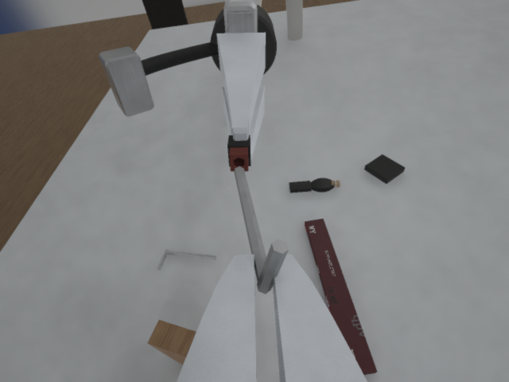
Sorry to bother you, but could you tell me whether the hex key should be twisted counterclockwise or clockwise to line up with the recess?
Counterclockwise

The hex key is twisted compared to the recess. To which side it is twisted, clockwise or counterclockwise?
Clockwise

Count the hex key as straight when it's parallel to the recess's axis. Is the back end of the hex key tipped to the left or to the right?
right

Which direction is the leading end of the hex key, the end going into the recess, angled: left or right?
left

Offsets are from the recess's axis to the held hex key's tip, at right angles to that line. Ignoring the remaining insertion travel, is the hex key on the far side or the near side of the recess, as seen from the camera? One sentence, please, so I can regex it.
It is on the far side.

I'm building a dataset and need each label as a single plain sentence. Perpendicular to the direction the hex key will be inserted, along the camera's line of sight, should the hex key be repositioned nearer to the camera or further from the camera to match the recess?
It should be repositioned nearer to the camera.

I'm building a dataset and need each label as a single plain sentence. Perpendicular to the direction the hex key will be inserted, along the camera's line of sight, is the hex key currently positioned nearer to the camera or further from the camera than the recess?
It is positioned further from the camera.

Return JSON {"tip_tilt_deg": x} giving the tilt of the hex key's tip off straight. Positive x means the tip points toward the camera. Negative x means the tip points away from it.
{"tip_tilt_deg": 8}
